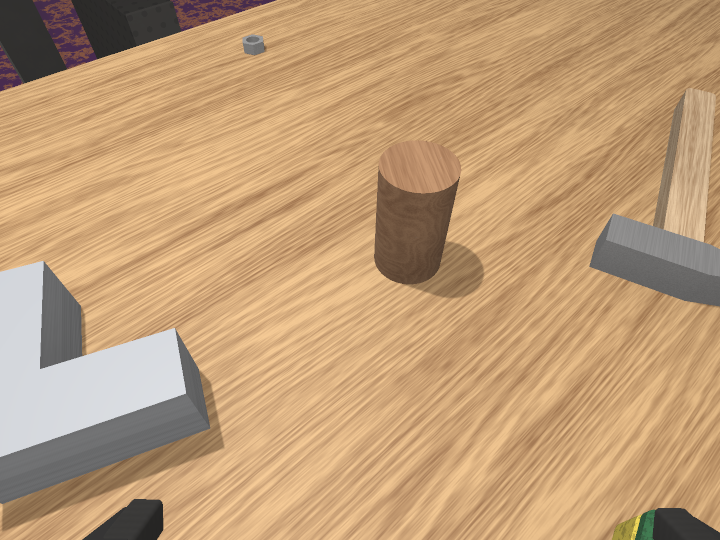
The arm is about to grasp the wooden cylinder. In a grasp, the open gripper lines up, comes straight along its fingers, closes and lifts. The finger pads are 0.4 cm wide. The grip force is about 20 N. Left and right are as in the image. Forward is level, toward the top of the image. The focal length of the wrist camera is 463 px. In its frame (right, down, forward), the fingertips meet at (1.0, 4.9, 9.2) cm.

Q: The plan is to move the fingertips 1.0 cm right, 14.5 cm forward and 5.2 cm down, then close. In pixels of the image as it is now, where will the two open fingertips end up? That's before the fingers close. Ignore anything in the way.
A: (298, 204) and (499, 207)

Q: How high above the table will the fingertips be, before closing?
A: 2.9 cm

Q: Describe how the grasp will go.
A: It's held firmly, and lifts cleanly.

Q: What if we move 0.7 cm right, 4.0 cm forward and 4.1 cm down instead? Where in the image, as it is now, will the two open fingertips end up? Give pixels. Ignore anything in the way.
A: (259, 403) and (559, 408)

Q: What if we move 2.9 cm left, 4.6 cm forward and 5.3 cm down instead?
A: (164, 401) and (442, 405)
